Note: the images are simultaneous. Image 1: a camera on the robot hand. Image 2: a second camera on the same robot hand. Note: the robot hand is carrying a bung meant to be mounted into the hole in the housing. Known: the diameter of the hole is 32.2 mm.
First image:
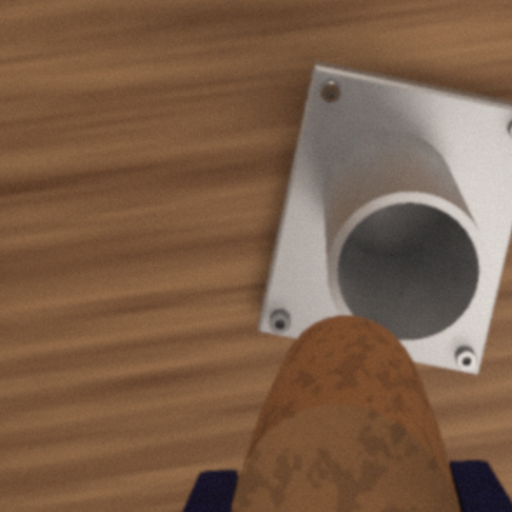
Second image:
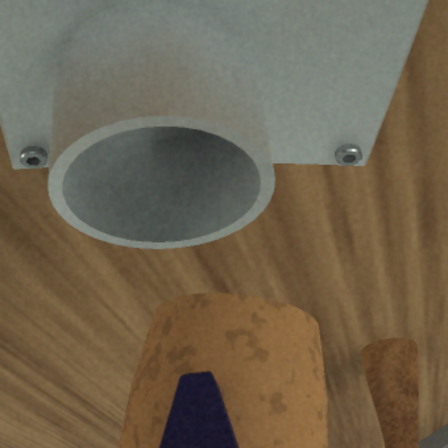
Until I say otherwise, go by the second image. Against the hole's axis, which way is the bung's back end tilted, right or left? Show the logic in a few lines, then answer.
Leading end at (236, 321)
10 mm back along its center line: (231, 379)
If it were straight, that would be at (240, 377)
The difference has a component of 9.7 px left
At about 6.11 px/mm, that's 9.7 / 6.11 = 1.6 mm
Its back end leans asin(1.6 / 10) = 9° that way, so its leading end points right
=> Left

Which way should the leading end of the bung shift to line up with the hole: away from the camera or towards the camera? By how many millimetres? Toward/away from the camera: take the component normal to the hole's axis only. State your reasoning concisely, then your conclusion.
The second image: leading end at (236, 321), hole at (161, 190)
The first image: leading end at (350, 394), hole at (408, 271)
Let g be the gap along the axis, d the offset away from the second image's camera, and s the offset to the right in the second image
s ≈ 11.0 mm
In the second image it looks 22.2 mm out along the axis: 0.81 g + 0.59 d - 0.03 s = 22.2
In the first image it looks -16.5 mm across the axis (right is positive): -0.93 d - 0.36 s = -16.5
Solving: g = 18.0 mm, d = 13.5 mm
=> Towards, 13.5 mm

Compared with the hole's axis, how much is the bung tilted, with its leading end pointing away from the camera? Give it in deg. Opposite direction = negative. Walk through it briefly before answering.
Leading end at (236, 321)
10 mm back along its center line: (231, 379)
If it were straight, that would be at (240, 377)
The difference has a component of 2.9 px away from the camera
At about 2.17 px/mm, that's 2.9 / 2.17 = 1.3 mm
Its back end leans asin(1.3 / 10) = 7° that way, so its leading end points towards the camera
=> -7

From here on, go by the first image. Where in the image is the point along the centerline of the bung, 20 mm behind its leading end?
(347, 506)

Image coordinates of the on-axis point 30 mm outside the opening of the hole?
(444, 414)

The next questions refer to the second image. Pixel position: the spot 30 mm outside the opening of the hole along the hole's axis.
(168, 360)

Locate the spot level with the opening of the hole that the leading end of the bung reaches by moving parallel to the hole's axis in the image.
(229, 230)

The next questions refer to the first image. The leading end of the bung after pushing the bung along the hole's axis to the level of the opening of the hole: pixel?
(343, 311)
